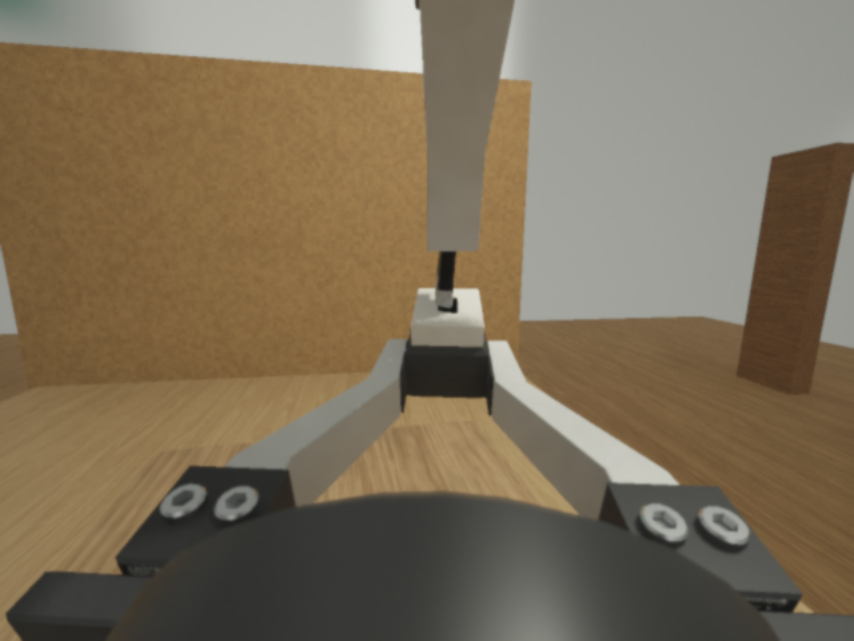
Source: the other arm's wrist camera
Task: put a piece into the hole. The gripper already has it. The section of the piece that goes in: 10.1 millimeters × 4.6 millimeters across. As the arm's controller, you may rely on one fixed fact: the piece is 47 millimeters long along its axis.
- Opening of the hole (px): (447, 305)
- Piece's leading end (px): (442, 300)
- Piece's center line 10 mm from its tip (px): (445, 266)
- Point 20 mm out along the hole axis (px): (449, 236)
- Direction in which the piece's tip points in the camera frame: [-0.06, 0.88, 0.47]
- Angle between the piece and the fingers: 4 deg
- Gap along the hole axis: 2 mm
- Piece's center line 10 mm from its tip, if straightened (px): (443, 266)
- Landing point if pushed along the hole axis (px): (442, 305)

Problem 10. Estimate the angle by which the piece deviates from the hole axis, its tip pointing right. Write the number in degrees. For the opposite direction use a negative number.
-4

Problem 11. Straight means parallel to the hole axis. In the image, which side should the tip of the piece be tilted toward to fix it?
Right

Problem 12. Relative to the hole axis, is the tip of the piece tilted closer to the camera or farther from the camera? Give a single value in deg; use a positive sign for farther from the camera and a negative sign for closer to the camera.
0
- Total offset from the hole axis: 1 mm
